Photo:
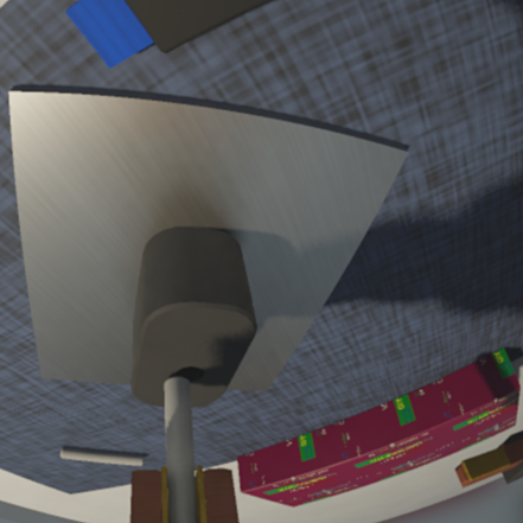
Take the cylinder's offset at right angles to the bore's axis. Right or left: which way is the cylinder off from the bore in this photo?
It's off to the left.
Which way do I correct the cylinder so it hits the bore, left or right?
right
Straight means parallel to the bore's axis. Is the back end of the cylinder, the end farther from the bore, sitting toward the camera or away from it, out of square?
Toward the camera
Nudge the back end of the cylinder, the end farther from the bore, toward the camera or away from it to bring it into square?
Away from it
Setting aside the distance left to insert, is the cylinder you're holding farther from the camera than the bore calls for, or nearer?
Farther
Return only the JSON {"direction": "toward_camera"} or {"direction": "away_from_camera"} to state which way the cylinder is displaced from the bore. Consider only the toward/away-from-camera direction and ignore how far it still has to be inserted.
{"direction": "away_from_camera"}
